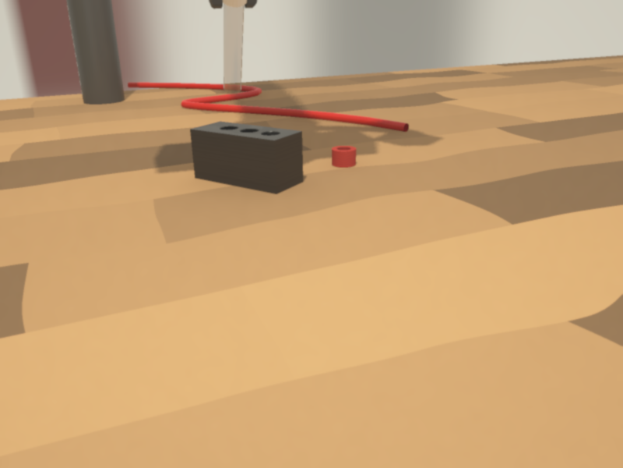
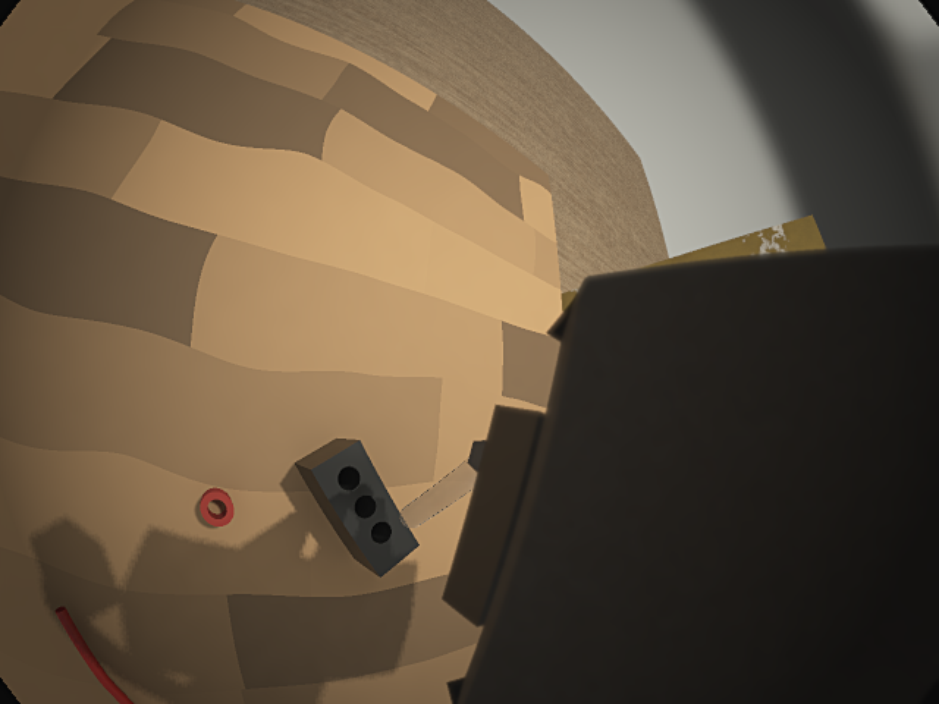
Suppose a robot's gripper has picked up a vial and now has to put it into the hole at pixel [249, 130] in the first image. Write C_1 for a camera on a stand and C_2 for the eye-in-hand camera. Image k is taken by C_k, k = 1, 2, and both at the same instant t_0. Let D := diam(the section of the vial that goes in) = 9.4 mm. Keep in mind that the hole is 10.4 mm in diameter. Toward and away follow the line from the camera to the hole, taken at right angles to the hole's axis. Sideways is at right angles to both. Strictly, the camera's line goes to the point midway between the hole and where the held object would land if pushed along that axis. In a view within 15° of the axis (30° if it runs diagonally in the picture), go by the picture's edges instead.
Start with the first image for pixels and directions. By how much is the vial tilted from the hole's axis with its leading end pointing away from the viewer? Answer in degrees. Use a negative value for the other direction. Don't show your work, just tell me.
33.1
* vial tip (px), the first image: [232, 89]
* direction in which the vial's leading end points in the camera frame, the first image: [-0.13, 0.58, 0.81]
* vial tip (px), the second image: [408, 518]
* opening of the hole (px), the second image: [366, 507]
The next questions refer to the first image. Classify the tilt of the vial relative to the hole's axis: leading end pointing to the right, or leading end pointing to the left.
left
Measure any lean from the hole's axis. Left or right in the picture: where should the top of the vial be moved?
Left
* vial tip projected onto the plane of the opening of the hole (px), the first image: [235, 131]
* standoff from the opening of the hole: 23 mm
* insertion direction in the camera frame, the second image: [-0.67, 0.18, 0.72]
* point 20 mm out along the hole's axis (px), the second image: [388, 516]
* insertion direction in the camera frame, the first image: [0.02, 0.93, 0.37]
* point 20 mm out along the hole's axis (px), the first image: [247, 94]
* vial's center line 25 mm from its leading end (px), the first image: [233, 50]
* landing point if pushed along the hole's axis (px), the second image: [381, 508]
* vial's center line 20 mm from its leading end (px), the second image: [438, 497]
